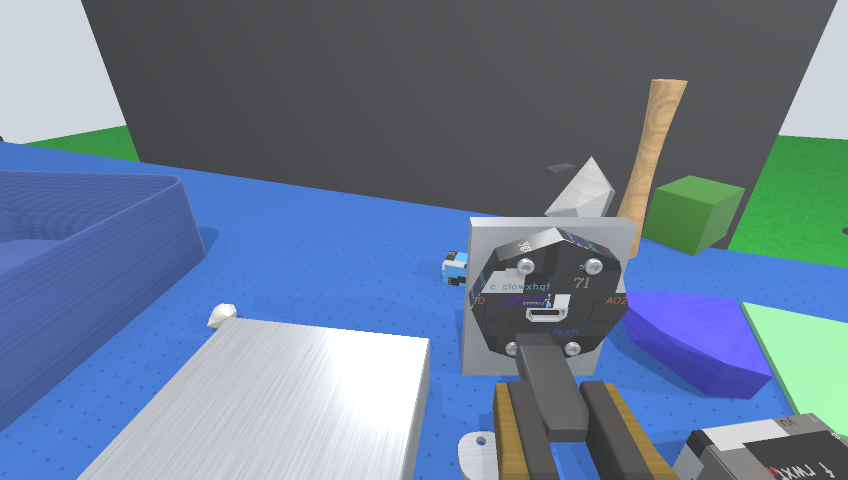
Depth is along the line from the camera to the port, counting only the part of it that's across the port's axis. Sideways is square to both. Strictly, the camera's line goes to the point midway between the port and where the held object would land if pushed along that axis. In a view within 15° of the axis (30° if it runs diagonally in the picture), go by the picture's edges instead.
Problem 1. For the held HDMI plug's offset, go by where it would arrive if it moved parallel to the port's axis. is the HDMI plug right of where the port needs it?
no
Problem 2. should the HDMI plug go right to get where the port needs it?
yes
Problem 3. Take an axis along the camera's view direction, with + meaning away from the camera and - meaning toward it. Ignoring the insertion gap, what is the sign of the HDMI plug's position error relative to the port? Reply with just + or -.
+
